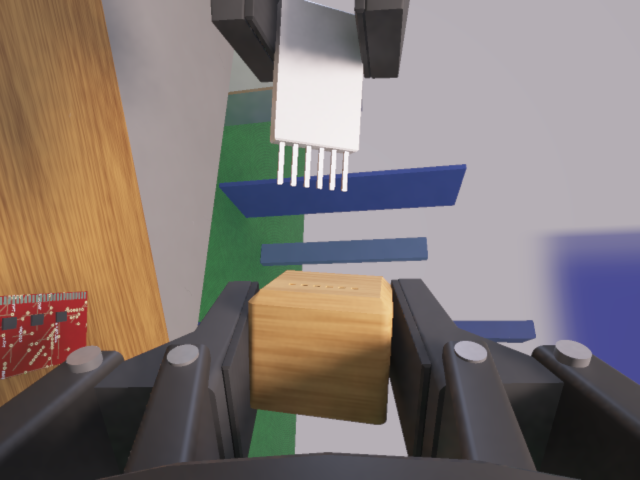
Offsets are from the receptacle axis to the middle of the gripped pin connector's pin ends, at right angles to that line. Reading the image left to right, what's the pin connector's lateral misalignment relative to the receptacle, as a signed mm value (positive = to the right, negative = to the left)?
-3 mm
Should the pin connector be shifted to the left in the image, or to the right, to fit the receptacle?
It should be shifted to the right.
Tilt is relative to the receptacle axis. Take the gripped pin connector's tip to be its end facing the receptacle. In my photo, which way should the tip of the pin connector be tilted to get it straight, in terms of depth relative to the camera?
Away from the camera
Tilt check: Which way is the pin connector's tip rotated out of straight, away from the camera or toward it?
The tip is rotated 7° toward the camera.
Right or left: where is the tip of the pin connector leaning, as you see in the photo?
left
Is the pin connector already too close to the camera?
Yes
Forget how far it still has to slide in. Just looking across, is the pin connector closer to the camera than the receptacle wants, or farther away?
closer
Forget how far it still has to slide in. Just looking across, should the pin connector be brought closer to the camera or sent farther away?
farther away
